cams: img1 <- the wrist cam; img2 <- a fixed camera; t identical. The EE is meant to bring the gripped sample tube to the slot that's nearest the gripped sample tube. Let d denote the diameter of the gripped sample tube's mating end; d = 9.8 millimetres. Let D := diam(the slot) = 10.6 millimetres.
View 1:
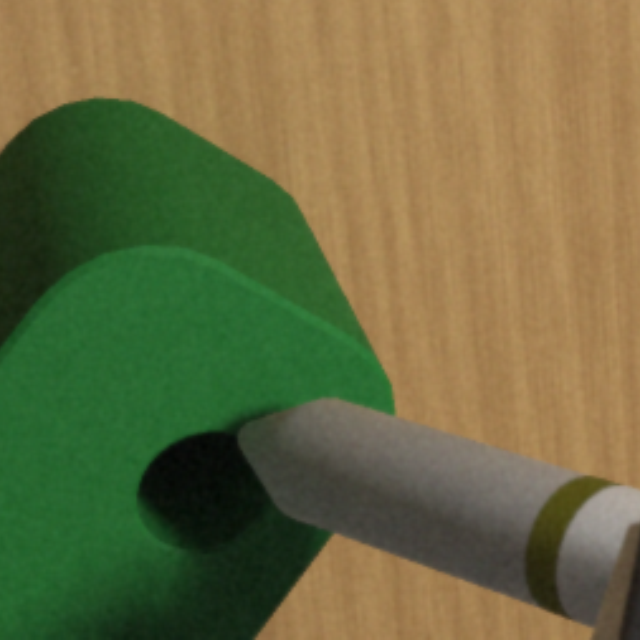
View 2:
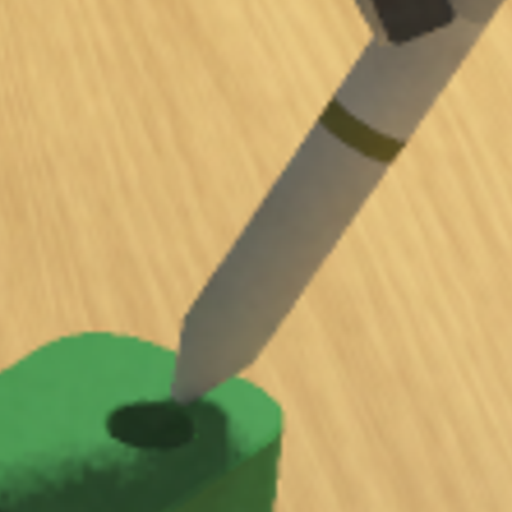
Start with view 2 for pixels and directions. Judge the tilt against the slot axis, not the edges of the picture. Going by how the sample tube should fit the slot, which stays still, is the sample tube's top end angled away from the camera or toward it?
The top end is angled 11 degrees away from the camera.
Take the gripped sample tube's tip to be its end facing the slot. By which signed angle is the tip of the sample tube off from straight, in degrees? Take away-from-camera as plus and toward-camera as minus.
-11°
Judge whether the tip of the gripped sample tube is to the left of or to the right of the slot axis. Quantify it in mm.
3.1 mm right
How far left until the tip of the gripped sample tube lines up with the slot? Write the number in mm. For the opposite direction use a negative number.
3.1
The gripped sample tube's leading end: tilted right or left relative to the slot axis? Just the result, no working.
Left
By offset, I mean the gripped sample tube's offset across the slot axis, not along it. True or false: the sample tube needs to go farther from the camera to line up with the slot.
False
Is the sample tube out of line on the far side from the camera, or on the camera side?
On the far side from the camera, 5.3 mm.
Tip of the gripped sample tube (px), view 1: (250, 436)
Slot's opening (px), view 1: (204, 493)
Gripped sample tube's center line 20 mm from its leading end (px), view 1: (410, 489)
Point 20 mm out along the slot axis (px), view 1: (240, 616)
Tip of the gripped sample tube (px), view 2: (178, 398)
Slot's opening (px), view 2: (150, 424)
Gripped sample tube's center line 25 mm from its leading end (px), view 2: (294, 229)
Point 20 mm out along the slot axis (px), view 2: (162, 277)
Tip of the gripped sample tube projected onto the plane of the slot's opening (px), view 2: (178, 404)
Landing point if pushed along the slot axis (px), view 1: (248, 432)
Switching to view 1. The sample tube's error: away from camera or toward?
Toward the camera.
